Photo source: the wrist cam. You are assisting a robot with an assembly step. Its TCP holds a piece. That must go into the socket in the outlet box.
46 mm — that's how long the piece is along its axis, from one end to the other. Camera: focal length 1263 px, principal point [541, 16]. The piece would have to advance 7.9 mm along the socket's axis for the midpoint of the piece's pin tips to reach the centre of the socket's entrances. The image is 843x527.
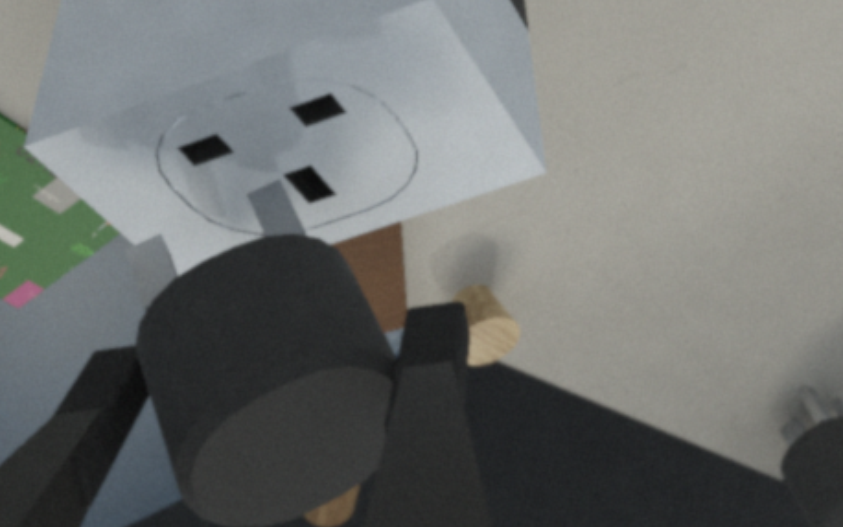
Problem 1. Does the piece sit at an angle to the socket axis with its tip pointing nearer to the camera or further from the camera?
Further
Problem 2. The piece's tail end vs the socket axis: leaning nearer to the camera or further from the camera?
Nearer
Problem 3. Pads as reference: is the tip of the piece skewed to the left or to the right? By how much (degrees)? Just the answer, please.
Left, 23.3°
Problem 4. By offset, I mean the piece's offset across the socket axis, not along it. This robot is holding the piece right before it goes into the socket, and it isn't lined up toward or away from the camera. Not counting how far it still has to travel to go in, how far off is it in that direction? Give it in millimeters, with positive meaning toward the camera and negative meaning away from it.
-17 mm
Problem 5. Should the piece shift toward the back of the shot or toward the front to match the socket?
Toward the front
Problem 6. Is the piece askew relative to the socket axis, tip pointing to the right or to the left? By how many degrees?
Left, 19.0°
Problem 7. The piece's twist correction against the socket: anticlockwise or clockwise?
The twist correction is anticlockwise.
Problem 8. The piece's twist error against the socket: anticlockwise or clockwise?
The twist error is clockwise.
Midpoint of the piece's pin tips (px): [223, 253]
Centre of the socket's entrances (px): [289, 161]
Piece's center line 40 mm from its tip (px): [291, 420]
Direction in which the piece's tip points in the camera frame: [-0.45, -0.52, 0.73]
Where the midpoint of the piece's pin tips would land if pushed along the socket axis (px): [226, 218]
